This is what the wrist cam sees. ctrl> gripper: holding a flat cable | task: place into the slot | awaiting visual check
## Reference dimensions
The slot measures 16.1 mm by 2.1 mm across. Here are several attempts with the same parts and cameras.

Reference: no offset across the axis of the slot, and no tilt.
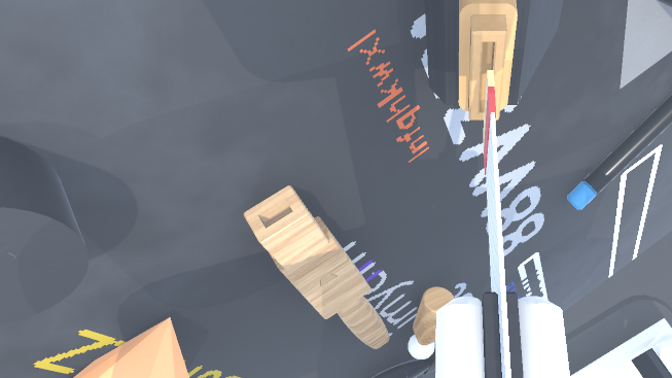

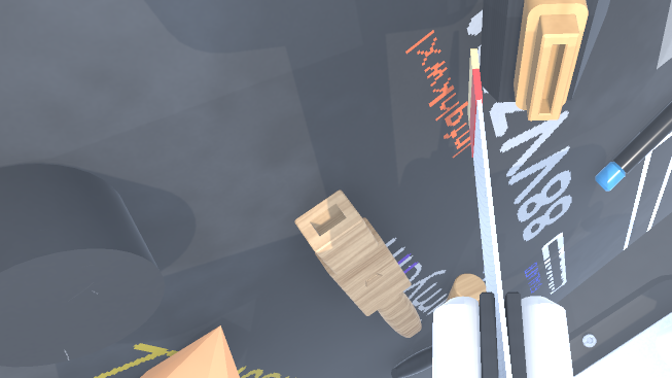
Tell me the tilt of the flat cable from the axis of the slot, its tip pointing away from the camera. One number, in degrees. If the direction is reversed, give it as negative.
-4
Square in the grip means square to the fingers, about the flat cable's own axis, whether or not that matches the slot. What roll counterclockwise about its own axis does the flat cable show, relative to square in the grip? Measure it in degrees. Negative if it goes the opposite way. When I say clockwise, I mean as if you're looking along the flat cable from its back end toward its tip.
0
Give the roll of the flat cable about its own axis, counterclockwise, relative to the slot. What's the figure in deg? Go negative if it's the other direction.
0
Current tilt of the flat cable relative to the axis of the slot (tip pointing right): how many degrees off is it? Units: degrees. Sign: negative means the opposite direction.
-1
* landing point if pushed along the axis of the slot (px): [471, 69]

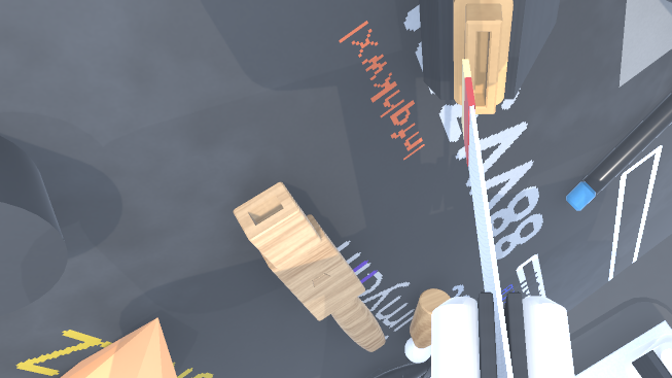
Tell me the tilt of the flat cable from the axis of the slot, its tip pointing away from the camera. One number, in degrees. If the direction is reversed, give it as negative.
-5
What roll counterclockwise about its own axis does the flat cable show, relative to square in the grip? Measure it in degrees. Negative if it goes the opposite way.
1
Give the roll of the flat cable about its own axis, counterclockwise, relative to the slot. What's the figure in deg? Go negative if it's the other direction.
1
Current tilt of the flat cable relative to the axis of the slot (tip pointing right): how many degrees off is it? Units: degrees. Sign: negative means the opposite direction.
-5
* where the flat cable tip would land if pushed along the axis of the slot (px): [464, 71]
